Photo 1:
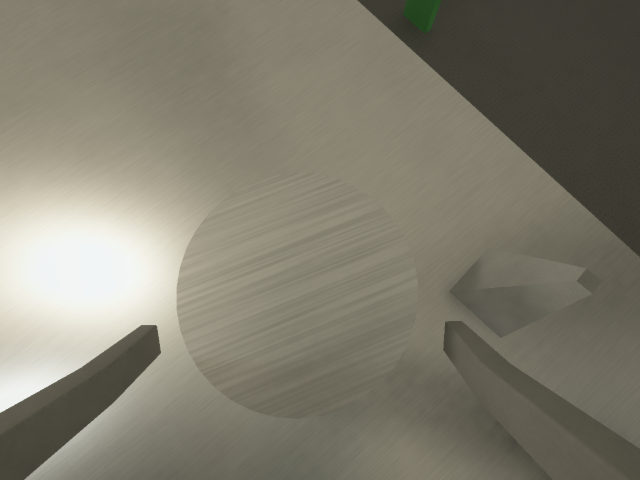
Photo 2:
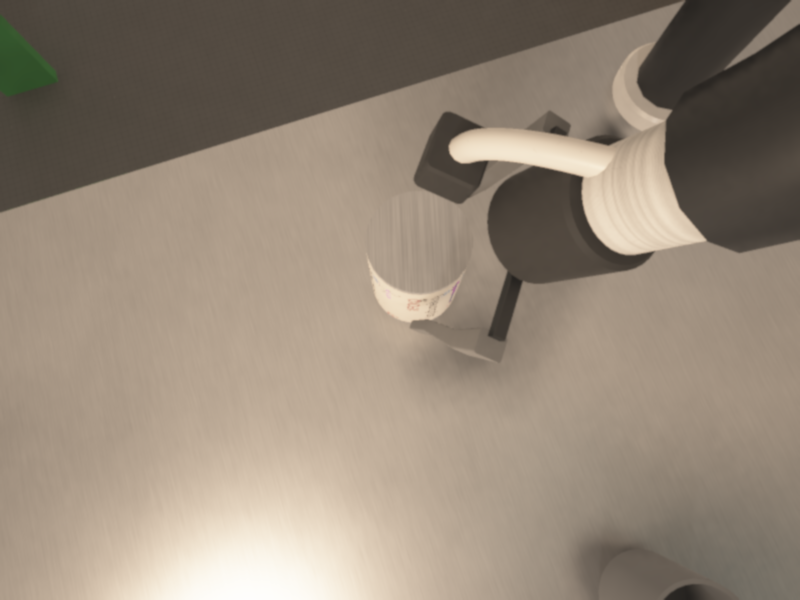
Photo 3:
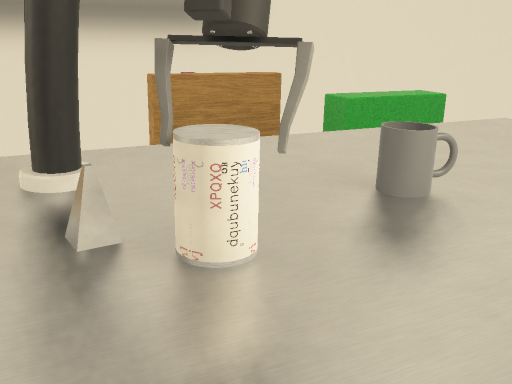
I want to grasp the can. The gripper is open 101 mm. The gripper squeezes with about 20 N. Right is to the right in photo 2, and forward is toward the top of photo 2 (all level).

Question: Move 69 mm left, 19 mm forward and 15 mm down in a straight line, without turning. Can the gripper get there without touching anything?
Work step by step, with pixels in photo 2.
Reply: Path of the gripper's tip: (441, 257) to (347, 239)
Height above the table: 91 mm to 77 mm
Nothing is in the way.
Answer: Yes
